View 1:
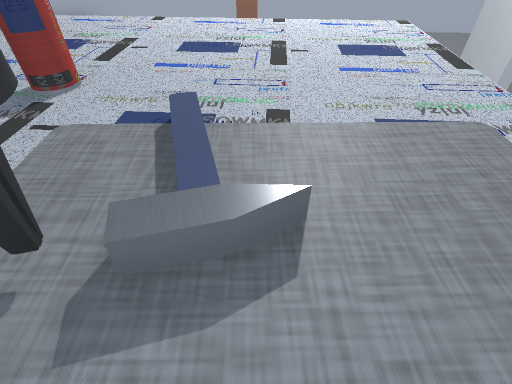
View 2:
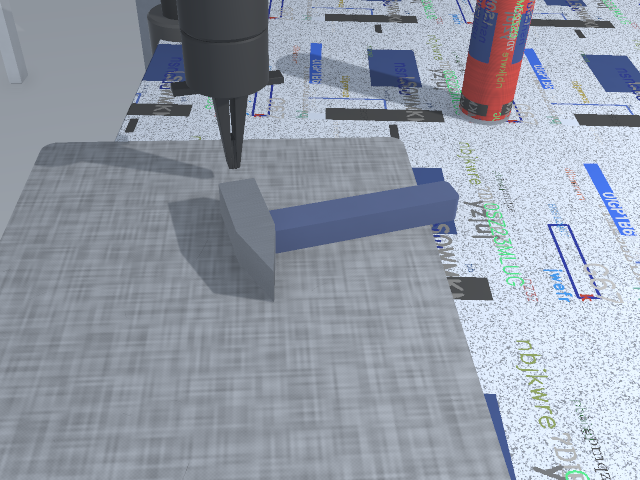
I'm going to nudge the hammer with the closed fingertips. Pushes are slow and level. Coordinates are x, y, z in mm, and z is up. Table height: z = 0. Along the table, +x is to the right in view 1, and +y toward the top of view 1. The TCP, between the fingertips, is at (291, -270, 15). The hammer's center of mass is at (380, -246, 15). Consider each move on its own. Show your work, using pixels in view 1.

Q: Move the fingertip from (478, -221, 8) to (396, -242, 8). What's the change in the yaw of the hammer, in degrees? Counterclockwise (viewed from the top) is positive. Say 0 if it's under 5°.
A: Center of mass: (198, 214)
Path: (347, 195) to (225, 218)
Looking along the push, its line passes 1 mm left of the center of mass.
The fingertip meets that side 74° from head-on, so it slides along it, and the force ends up left of the center of mass.
That turns it clockwise.
Answer: -8

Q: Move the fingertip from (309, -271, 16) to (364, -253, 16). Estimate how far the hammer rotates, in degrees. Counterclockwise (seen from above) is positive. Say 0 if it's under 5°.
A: Center of mass: (198, 214)
Path: (59, 247) to (168, 222)
Looking along the push, its line passes 2 mm right of the center of mass.
That leaves almost no lever to turn it.
Answer: 0

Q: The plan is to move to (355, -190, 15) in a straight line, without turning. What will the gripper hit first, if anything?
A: Path of the gripper's tip: (28, 246) to (176, 159)
Height above the table: 15 mm to 15 mm
After 94 mm, a finger hits the hammer at (174, 156).
Answer: The hammer

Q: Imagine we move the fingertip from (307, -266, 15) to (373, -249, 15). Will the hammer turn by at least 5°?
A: Center of mass: (198, 214)
Path: (60, 240) to (186, 217)
Looking along the push, its line passes 1 mm right of the center of mass.
That leaves almost no lever to turn it.
Answer: No.

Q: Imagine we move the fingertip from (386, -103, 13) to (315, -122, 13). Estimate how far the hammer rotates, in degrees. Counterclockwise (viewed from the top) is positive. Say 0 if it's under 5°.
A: Center of mass: (198, 214)
Path: (225, 109) to (148, 119)
Looking along the push, its line passes 136 mm right of the center of mass.
Pushing on the right turns it counterclockwise.
Answer: 22

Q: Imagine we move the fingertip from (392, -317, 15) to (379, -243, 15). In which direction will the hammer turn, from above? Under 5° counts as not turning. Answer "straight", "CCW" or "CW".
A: Center of mass: (198, 214)
Path: (202, 335) to (197, 210)
The line of the push goes through the center of mass.
That leaves almost no lever to turn it.
Answer: straight

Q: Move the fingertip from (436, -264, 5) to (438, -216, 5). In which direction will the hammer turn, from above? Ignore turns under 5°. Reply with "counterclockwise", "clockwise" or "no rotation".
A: Center of mass: (198, 214)
Path: (291, 249) to (288, 194)
Looking along the push, its line passes 57 mm right of the center of mass.
Pushing on the right turns it counterclockwise.
Answer: counterclockwise
